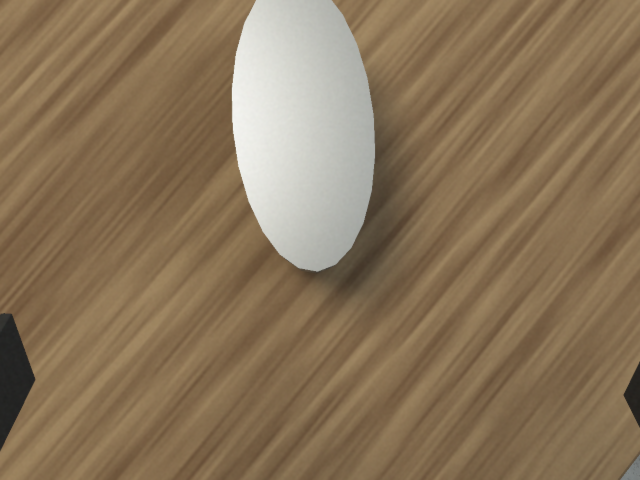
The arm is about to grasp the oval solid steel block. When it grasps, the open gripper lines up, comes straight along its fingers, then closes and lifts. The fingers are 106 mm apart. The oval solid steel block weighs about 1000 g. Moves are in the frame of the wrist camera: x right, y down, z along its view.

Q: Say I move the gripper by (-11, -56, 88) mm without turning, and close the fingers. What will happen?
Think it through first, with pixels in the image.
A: Open fingertips: (124, 121) and (458, 132)
Their height above the table: 33 mm
Way in: clear.
The fingers overlap it by 21 mm from their tips.
Width at the pads: 41 mm
Once gripped, the pads press on it head-on.
Weight: about 1000 g
Center of mass: (304, 139)
The pads can hold that.
Answer: It's held firmly, and lifts cleanly.
